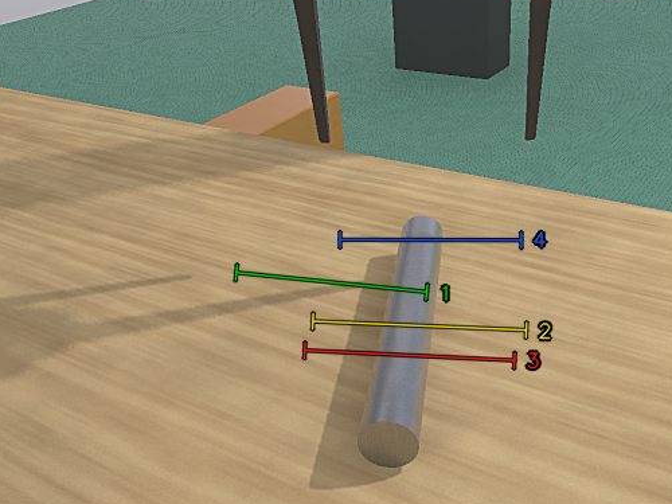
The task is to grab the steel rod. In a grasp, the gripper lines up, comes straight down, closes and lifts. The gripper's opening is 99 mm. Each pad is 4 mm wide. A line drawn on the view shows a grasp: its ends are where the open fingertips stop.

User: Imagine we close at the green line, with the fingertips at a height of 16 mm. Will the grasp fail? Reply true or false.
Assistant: true
